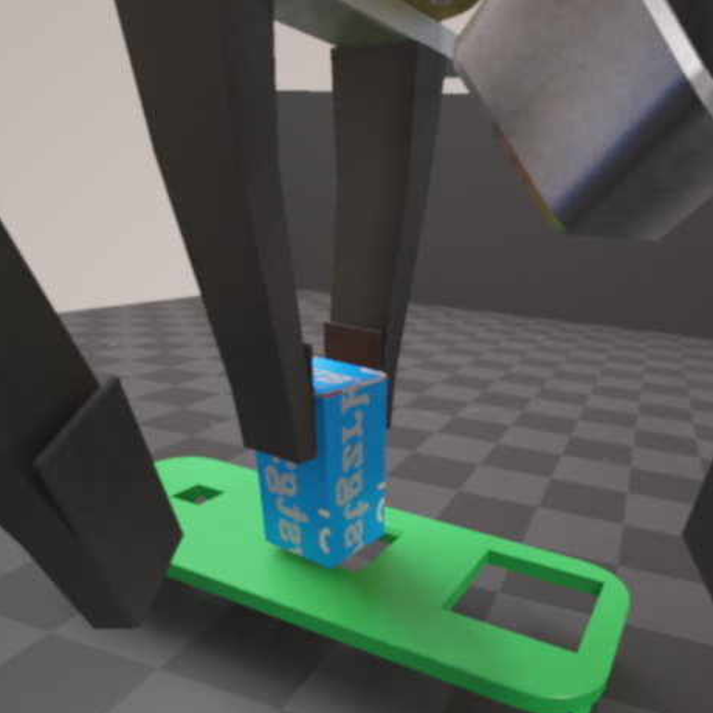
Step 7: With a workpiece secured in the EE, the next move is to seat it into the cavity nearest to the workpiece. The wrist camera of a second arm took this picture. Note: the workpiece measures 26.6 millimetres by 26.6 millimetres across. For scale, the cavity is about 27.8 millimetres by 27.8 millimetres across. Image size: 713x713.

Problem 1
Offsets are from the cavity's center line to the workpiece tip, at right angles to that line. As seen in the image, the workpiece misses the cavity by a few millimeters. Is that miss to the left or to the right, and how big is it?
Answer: To the left, 5.8 mm
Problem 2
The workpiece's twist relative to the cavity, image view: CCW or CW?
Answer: CW
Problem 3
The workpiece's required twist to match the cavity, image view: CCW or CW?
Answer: CCW
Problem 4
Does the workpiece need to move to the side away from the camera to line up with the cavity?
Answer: Yes
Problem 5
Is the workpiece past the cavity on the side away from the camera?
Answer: No
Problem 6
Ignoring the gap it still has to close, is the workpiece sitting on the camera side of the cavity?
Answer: Yes
